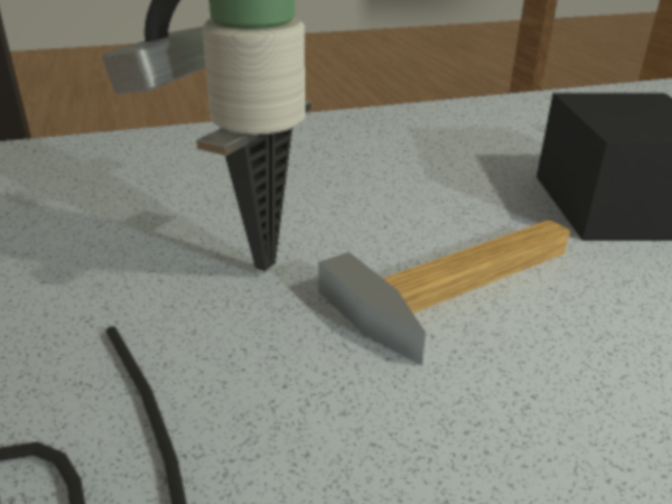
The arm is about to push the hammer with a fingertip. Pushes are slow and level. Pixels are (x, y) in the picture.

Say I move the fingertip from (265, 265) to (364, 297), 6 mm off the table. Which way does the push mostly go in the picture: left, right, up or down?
right

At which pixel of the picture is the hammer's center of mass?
(378, 296)

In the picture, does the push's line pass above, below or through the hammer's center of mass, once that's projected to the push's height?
Through it

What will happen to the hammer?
It slides along with almost no turn.
